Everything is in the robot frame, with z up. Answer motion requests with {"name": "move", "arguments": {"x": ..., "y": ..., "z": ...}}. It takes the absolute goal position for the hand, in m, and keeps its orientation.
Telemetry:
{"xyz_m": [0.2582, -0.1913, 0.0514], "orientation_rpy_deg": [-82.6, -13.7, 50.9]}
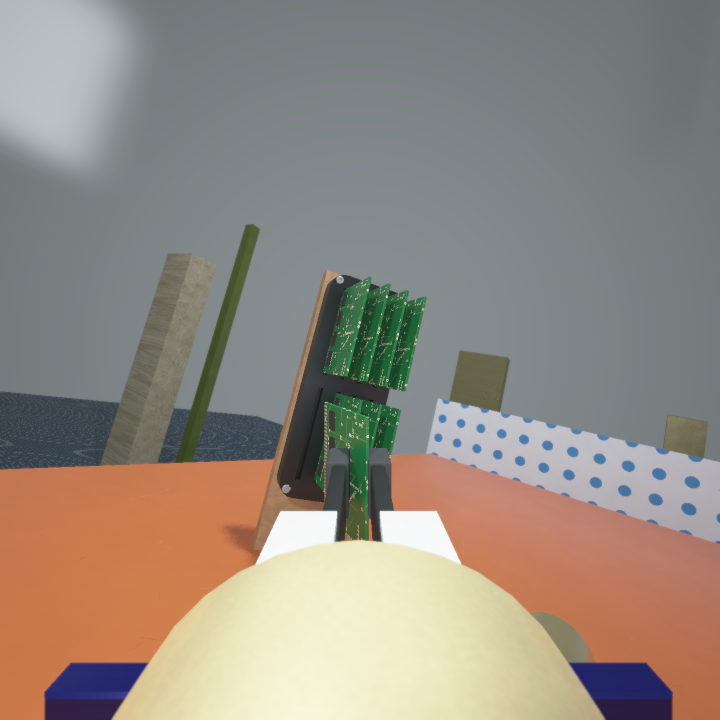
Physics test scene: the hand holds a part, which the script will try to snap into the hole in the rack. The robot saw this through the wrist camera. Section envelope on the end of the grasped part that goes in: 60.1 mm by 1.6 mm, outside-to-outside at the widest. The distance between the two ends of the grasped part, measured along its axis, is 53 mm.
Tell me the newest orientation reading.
[-82.6, -13.7, 50.9]

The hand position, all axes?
[0.2582, -0.1913, 0.0514]
